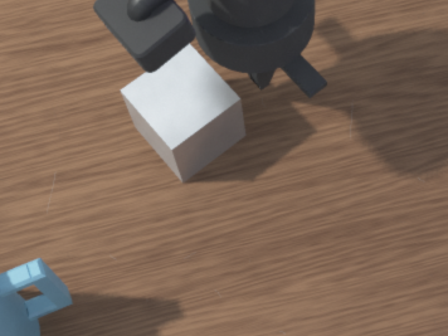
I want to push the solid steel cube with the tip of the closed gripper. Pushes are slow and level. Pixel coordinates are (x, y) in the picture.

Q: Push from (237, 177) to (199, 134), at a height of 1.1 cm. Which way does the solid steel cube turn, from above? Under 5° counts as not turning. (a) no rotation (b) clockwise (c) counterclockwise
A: a
